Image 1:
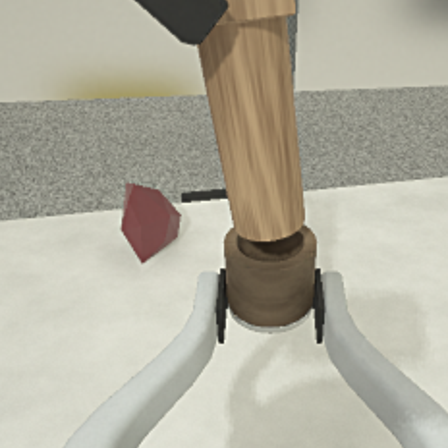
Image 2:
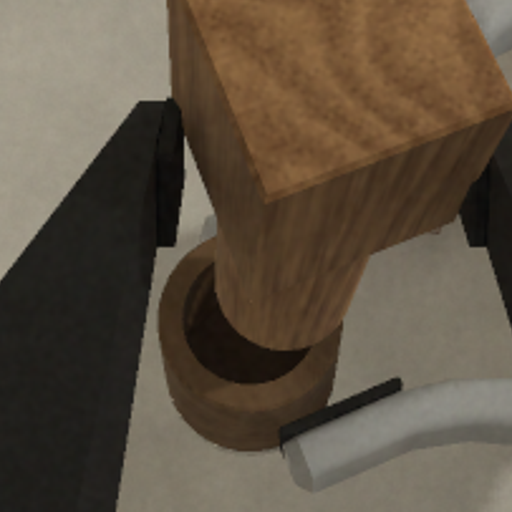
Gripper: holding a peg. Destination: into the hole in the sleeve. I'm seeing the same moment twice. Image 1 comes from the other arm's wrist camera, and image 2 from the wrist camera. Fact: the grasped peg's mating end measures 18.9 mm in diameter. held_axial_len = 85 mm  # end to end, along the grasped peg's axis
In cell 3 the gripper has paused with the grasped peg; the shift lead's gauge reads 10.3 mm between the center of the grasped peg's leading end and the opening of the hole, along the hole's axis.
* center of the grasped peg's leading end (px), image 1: (269, 219)
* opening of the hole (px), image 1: (270, 240)
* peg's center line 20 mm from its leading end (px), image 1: (258, 148)
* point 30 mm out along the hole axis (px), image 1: (270, 140)
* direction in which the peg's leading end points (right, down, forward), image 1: [0.12, 0.73, 0.67]
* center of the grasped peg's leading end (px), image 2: (284, 279)
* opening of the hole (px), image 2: (250, 316)
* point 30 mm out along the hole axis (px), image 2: (249, 234)
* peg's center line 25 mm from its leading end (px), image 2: (295, 228)
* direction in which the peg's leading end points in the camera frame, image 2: [-0.04, 0.47, 0.88]
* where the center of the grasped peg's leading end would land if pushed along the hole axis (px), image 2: (283, 305)
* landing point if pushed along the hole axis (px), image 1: (269, 251)

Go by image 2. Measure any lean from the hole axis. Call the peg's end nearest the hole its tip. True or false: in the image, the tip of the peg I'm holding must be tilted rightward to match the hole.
True

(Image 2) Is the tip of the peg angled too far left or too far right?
Too far left

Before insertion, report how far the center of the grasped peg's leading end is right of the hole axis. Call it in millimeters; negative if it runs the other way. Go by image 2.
+4.6

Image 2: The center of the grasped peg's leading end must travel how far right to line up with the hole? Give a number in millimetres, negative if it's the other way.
-4.6

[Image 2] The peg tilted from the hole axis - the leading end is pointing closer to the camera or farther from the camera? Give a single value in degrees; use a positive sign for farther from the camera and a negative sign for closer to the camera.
+7

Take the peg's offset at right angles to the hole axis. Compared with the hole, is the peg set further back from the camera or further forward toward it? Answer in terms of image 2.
Further back

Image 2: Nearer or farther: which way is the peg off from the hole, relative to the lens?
Farther

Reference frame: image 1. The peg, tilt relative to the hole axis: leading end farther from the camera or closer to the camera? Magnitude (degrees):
1 deg closer

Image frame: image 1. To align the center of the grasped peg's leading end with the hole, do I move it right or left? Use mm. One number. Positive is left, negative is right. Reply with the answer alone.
-0.3
